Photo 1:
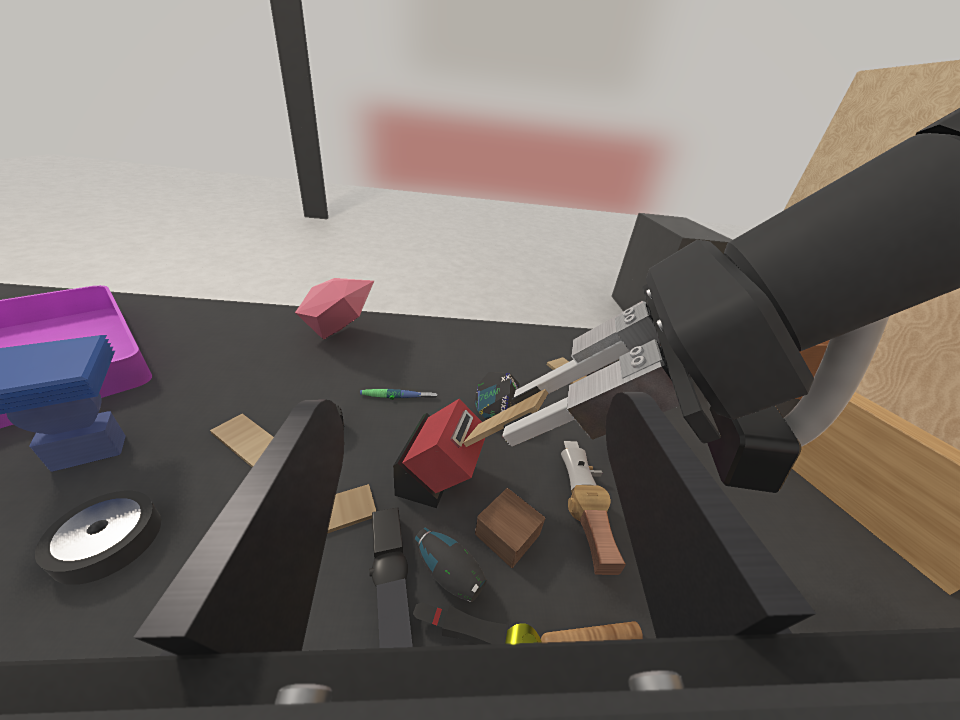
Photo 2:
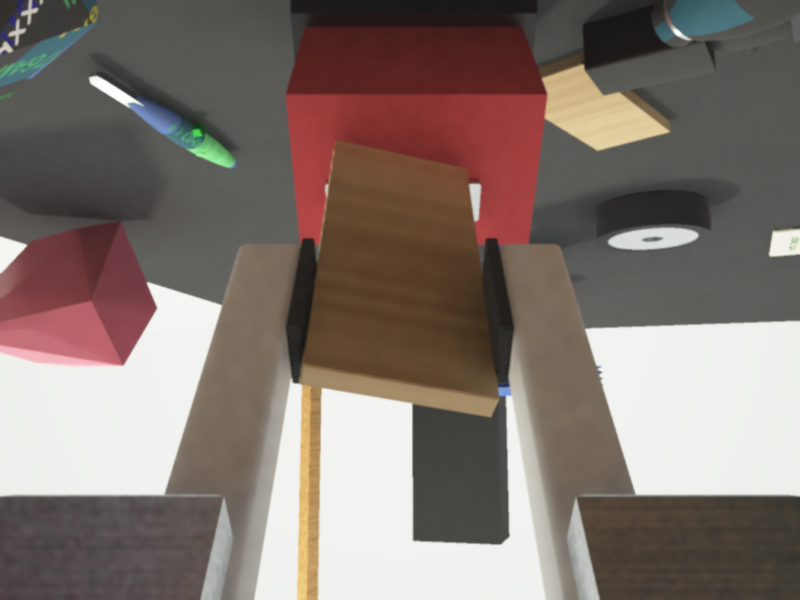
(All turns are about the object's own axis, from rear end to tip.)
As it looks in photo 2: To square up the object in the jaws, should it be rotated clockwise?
no
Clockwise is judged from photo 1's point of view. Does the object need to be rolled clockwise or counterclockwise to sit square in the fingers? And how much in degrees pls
counterclockwise, 13.7°
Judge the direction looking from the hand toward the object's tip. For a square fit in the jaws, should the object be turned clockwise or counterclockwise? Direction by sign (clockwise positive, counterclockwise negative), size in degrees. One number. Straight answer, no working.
-13.7
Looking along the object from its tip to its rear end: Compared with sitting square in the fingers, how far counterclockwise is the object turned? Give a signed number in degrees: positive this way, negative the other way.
13.7
